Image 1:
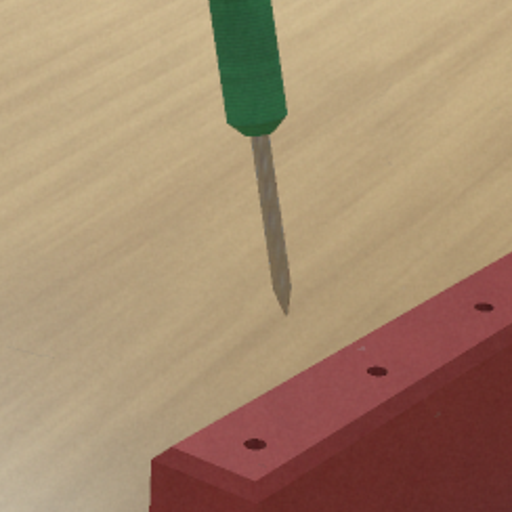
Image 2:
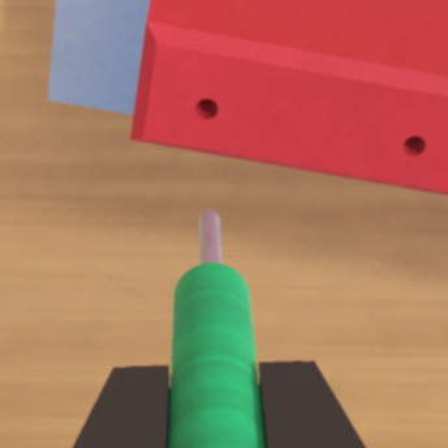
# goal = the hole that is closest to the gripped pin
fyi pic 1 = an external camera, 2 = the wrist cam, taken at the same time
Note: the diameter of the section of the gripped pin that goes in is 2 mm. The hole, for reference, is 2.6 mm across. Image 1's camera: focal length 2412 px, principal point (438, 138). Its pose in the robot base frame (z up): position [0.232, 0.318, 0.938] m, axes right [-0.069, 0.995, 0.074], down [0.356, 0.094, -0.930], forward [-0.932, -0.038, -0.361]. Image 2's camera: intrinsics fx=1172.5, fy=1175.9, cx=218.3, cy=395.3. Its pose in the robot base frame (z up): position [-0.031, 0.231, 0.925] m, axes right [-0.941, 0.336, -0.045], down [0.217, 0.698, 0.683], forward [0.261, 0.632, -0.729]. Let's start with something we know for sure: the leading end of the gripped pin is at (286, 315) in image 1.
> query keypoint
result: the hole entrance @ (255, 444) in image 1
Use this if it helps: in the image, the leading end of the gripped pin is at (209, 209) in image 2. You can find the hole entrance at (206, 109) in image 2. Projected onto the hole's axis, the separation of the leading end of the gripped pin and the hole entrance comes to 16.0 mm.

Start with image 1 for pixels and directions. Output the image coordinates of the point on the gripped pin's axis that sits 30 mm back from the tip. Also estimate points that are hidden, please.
(246, 43)

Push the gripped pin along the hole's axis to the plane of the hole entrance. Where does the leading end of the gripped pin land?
(278, 446)

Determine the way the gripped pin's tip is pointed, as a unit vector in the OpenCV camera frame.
[0.13, 0.97, 0.21]

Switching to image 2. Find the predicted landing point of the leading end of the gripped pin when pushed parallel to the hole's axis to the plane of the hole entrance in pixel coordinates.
(216, 128)

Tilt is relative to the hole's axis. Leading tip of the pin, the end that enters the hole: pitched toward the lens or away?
Away

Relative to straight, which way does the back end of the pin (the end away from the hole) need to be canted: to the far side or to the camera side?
Far side

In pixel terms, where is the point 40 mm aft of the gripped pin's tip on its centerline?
(215, 401)

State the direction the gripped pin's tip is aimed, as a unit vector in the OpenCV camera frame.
[-0.02, -0.48, 0.88]

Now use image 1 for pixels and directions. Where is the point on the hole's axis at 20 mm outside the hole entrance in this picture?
(263, 279)

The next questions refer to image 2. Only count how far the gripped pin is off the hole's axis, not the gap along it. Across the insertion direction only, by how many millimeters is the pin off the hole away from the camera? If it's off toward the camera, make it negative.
+2.3 mm

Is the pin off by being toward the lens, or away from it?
Away from the lens, 2.3 mm.

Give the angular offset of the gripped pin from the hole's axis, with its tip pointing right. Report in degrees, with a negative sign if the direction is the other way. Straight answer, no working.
-2.3
